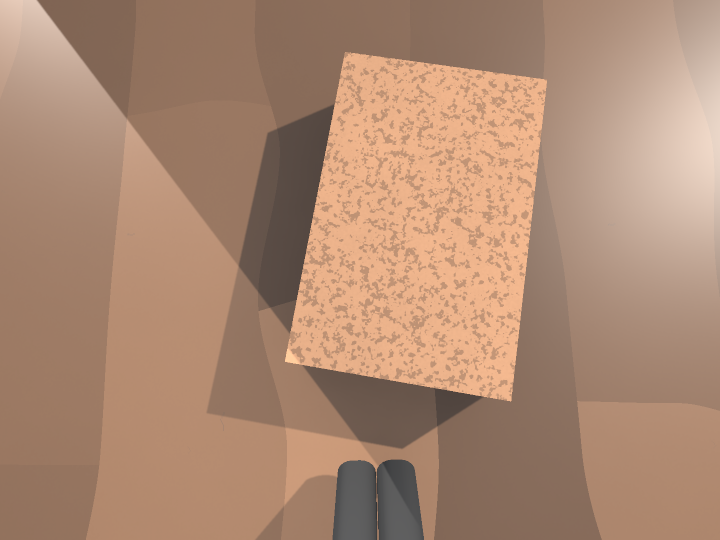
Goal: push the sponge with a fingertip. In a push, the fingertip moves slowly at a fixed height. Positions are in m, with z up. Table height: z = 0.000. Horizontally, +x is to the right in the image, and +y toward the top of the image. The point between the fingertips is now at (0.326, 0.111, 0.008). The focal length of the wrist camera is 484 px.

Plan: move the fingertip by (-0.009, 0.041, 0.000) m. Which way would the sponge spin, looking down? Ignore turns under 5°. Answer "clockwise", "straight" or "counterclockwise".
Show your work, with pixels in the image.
The push goes from (376, 468) to (346, 329).
In the image, it goes mostly up.
The center of mass is at (417, 226). Projected to the push's height, it's at (416, 230).
The push's line passes left of the center of mass.
Pushing up, left of the center of mass, turns it clockwise.
Answer: clockwise

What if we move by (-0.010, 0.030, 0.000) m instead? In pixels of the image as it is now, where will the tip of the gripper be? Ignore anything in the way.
(342, 365)

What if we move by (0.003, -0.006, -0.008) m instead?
(385, 485)

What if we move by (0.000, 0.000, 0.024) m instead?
(376, 490)
